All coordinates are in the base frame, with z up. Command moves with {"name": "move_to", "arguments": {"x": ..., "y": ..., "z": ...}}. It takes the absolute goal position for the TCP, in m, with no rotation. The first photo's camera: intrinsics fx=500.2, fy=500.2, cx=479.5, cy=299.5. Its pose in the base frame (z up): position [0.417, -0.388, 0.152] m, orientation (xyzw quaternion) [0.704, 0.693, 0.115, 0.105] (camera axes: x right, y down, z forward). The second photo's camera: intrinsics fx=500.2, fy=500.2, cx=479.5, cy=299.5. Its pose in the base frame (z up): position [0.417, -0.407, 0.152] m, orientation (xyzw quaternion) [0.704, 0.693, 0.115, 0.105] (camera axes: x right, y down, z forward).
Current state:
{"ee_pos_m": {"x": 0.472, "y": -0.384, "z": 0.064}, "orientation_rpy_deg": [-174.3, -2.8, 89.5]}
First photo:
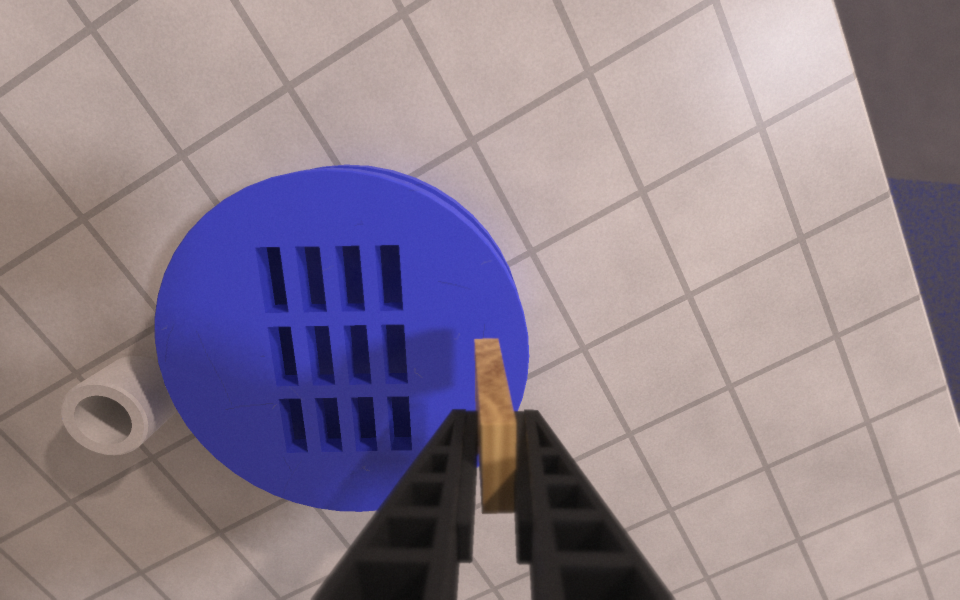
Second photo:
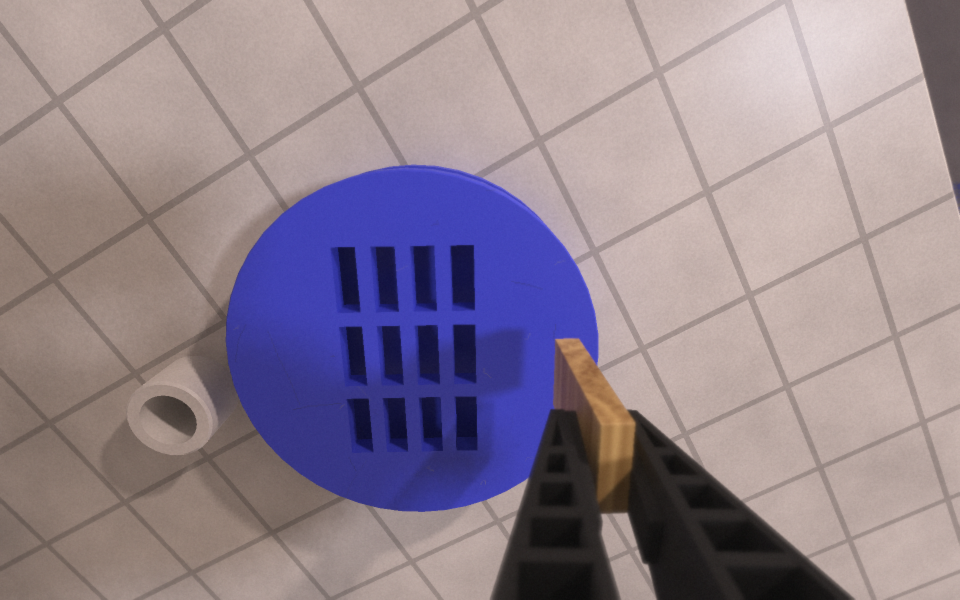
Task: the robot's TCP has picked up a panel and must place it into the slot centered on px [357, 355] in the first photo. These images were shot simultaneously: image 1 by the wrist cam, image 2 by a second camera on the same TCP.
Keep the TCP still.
{"name": "move_to", "arguments": {"x": 0.472, "y": -0.384, "z": 0.064}}
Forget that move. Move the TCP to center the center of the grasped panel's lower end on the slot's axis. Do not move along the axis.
{"name": "move_to", "arguments": {"x": 0.474, "y": -0.420, "z": 0.064}}
